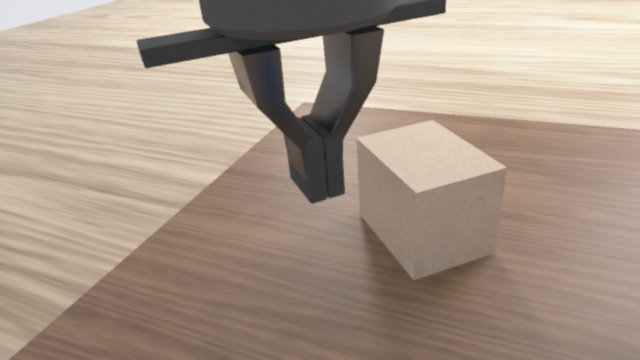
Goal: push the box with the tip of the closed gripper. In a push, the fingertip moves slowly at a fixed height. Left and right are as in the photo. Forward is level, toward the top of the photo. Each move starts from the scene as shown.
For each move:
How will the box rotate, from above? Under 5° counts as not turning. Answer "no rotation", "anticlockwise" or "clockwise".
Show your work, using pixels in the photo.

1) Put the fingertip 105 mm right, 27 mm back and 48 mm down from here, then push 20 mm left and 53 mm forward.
Center of mass: (423, 193)
Path: (571, 298) to (487, 227)
Looking along the push, its line passes 23 mm right of the center of mass.
Pushing on the right turns it counterclockwise.
Answer: anticlockwise

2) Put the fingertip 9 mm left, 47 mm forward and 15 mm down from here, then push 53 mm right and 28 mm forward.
Center of mass: (423, 193)
Path: (302, 163) to (394, 134)
Looking along the push, its line passes 35 mm left of the center of mass.
Pushing on the left turns it clockwise.
Answer: clockwise

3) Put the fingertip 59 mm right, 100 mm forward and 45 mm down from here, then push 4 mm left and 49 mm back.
Center of mass: (423, 193)
Path: (412, 159) to (419, 201)
Looking along the push, its line passes 1 mm right of the center of mass.
That leaves almost no lever to turn it.
Answer: no rotation
